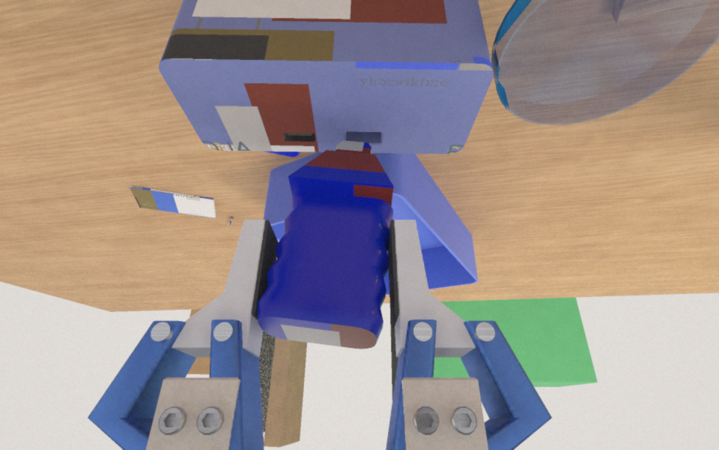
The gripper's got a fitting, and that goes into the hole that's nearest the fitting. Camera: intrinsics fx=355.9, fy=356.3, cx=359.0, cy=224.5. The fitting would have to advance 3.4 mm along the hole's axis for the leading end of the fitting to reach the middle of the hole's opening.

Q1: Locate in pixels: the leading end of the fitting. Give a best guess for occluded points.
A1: (355, 146)
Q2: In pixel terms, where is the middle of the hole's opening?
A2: (363, 138)
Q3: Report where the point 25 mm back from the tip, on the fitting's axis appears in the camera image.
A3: (345, 193)
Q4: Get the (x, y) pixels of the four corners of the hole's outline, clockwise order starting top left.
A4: (345, 132), (382, 133), (381, 144), (345, 143)
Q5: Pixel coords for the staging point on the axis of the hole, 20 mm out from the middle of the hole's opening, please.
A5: (363, 181)
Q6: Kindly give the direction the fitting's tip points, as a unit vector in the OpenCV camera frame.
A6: [0.13, -0.79, 0.60]
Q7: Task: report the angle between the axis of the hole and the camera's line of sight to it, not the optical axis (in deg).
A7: 50
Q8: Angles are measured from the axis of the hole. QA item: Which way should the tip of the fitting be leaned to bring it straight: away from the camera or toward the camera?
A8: The tip should be leaned 11° toward the camera.
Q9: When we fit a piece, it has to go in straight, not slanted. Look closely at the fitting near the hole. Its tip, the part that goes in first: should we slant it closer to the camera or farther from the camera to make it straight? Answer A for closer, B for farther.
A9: A
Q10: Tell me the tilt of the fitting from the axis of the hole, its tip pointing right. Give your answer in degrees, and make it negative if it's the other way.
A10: 7
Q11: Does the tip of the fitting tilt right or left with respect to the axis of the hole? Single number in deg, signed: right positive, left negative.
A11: 7
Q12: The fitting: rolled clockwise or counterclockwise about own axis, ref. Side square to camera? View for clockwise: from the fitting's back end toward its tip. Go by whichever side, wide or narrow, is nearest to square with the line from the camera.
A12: counterclockwise
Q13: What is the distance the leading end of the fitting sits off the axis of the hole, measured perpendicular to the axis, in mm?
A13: 3.1
